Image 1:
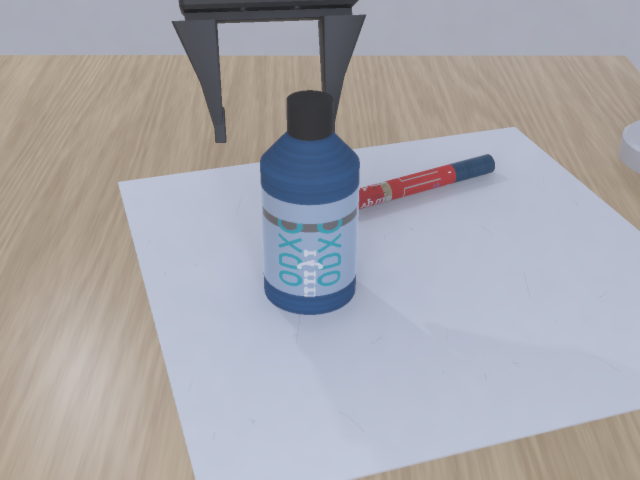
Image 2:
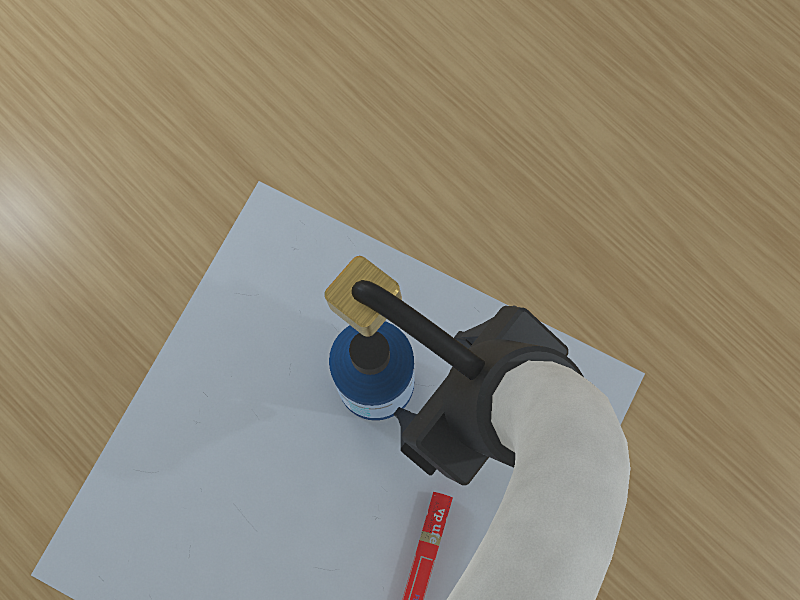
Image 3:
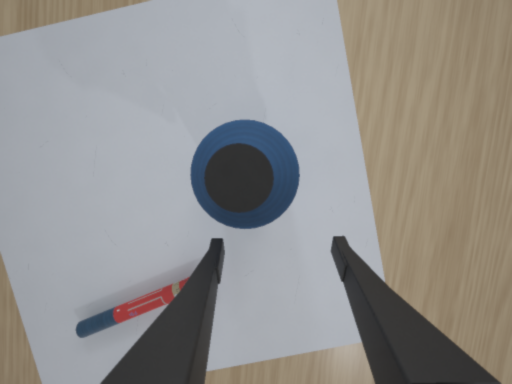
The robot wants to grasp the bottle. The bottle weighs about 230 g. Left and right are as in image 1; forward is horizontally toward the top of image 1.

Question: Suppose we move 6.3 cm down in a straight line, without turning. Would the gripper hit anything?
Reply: No
